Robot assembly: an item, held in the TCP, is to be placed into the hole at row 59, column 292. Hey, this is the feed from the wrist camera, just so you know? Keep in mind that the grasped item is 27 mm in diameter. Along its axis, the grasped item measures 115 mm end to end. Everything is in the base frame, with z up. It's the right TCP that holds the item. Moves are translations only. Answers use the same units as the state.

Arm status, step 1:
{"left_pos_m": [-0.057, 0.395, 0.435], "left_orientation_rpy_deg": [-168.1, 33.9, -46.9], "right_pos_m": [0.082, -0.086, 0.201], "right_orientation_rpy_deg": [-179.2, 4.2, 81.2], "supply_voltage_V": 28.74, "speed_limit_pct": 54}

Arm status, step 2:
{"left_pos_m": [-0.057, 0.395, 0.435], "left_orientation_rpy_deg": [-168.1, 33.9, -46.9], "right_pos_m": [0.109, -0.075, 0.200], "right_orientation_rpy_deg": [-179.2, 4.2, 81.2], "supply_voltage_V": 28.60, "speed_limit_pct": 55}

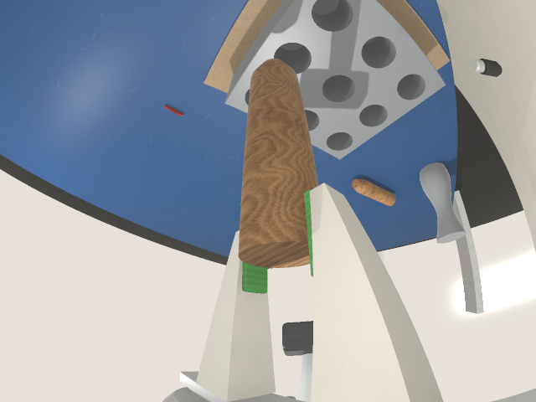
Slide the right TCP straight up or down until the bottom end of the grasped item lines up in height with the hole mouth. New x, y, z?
[0.109, -0.075, 0.159]

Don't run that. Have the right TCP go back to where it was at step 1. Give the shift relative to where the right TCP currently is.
[-0.027, -0.011, 0.001]
